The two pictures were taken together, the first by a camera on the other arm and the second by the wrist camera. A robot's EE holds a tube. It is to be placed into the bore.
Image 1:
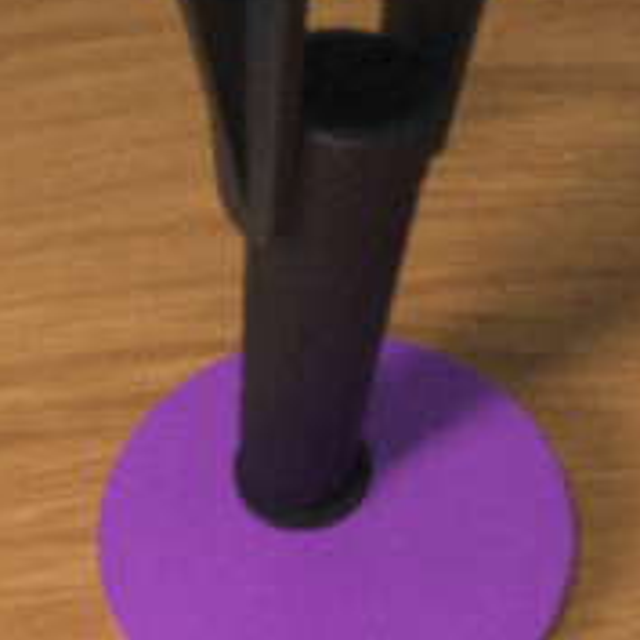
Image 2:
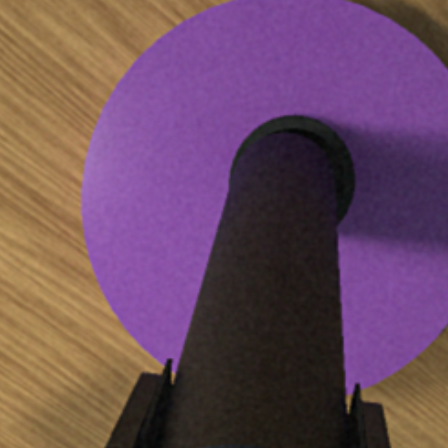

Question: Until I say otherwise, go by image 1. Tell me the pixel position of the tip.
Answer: (294, 461)
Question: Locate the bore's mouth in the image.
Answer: (302, 463)
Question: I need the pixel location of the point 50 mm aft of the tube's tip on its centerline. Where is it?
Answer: (307, 364)
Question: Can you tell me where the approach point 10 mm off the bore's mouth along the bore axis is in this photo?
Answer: (301, 443)
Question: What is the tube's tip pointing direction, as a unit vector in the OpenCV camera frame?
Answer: [-0.12, 0.38, 0.92]
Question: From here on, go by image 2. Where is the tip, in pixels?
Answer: (283, 185)
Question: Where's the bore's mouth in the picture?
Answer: (291, 185)
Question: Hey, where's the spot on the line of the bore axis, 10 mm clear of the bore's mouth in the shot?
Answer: (290, 191)
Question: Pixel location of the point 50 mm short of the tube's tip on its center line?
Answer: (274, 257)
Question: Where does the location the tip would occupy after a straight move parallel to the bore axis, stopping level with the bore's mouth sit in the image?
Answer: (283, 183)
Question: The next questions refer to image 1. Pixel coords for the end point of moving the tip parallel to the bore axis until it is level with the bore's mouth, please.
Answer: (295, 467)
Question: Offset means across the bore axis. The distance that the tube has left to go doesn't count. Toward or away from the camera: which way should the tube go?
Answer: Away from the camera
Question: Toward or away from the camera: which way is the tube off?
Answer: Toward the camera
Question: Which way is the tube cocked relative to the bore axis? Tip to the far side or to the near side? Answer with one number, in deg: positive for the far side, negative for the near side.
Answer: +8
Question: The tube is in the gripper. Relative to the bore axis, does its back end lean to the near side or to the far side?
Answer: near side
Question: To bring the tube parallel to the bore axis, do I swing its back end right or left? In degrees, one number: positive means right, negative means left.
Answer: -6
